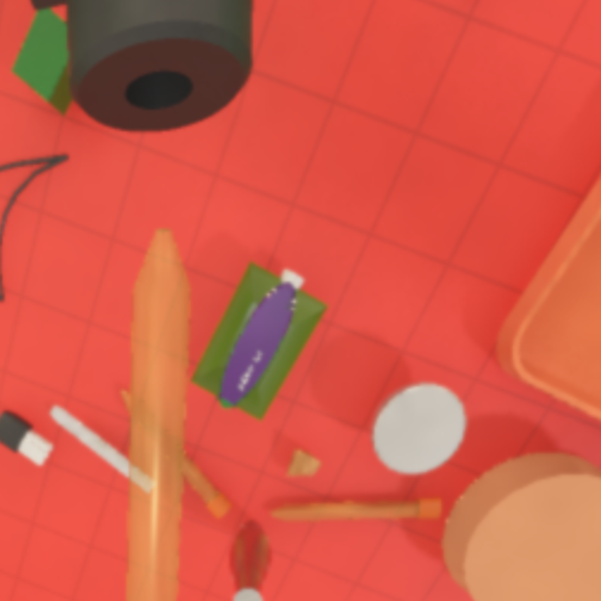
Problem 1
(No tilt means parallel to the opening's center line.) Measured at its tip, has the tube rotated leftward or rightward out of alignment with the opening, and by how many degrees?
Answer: Rightward, 3°
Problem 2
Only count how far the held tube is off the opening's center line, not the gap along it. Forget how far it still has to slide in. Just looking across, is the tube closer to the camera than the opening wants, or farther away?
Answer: closer
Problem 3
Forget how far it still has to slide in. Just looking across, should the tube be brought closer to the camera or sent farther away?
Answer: farther away
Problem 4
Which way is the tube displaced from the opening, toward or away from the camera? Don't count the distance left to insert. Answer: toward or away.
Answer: toward
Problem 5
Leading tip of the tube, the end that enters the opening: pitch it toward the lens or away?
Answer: Away
